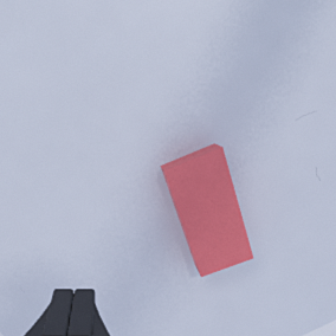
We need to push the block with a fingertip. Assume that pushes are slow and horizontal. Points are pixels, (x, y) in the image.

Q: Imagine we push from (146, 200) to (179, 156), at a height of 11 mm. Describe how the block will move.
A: It slides, and turns clockwise by about 20° (seen from above).
